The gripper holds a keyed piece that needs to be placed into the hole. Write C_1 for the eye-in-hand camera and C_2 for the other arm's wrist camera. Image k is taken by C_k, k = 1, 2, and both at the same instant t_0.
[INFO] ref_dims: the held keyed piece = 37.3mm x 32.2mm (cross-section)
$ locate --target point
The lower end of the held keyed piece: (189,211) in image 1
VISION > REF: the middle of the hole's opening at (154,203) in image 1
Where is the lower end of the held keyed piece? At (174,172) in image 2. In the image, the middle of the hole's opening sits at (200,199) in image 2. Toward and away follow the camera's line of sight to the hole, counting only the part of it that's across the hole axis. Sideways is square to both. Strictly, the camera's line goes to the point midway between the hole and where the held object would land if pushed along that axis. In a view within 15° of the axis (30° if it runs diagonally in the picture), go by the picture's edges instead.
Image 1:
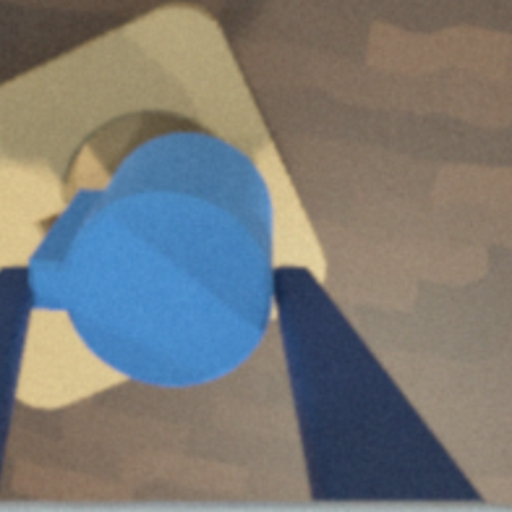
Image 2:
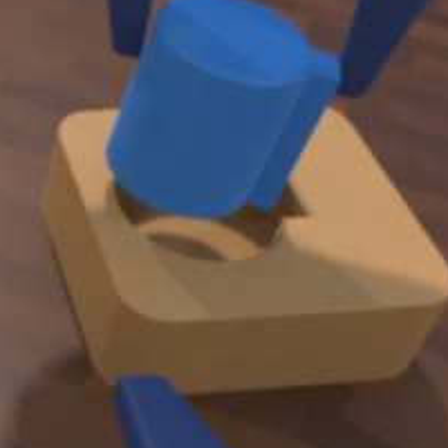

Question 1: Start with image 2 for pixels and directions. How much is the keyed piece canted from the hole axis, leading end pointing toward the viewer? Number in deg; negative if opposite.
3
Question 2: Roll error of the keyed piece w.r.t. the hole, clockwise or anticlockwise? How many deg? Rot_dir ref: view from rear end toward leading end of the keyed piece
26° clockwise
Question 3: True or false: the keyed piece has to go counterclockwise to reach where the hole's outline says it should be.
True.
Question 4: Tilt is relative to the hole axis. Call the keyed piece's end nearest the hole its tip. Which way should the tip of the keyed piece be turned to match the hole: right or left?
Right
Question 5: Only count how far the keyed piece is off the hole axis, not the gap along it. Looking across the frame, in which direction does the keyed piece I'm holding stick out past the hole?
To the left.
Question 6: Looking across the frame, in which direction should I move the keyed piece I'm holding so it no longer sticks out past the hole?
To the right.
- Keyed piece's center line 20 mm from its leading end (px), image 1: (177,252)
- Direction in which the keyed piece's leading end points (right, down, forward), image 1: [0.14, -0.28, 0.95]
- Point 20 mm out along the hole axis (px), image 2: (224,130)
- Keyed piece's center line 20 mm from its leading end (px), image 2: (207,100)
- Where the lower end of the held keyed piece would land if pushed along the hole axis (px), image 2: (168,192)
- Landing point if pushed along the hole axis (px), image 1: (189,202)
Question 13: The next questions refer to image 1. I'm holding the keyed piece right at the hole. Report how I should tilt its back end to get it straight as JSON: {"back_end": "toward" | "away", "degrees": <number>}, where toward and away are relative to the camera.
{"back_end": "toward", "degrees": 3}
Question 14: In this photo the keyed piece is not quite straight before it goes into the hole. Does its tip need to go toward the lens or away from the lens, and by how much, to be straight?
Away from the lens, 3°
